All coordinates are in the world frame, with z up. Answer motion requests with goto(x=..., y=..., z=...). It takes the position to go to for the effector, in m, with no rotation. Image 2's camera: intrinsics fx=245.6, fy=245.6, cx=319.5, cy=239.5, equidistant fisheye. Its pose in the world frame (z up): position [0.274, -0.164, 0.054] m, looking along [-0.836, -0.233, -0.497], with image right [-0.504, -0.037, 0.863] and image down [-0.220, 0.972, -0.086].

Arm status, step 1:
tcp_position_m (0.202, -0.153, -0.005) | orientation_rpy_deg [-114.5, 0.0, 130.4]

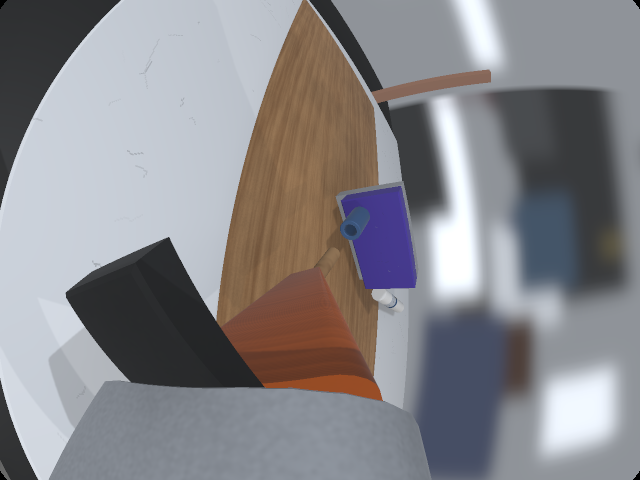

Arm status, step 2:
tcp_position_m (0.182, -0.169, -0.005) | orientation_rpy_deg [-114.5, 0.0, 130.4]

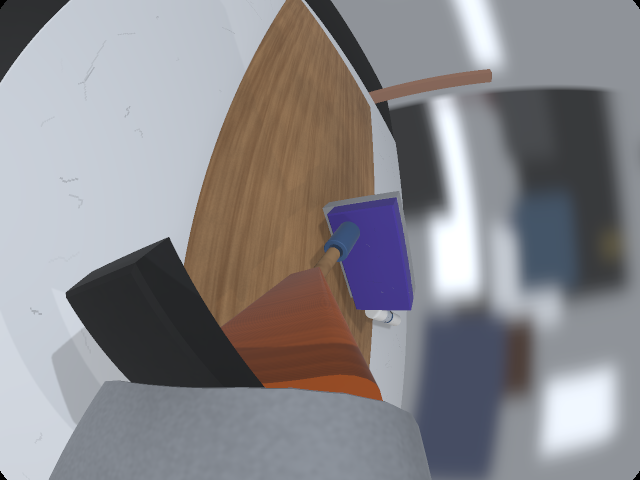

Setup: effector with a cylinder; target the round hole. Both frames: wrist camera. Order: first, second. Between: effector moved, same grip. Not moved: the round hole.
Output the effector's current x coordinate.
0.182

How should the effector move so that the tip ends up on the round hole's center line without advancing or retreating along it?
goto(x=0.182, y=-0.169, z=-0.005)

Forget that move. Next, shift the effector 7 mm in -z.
goto(x=0.182, y=-0.169, z=-0.012)
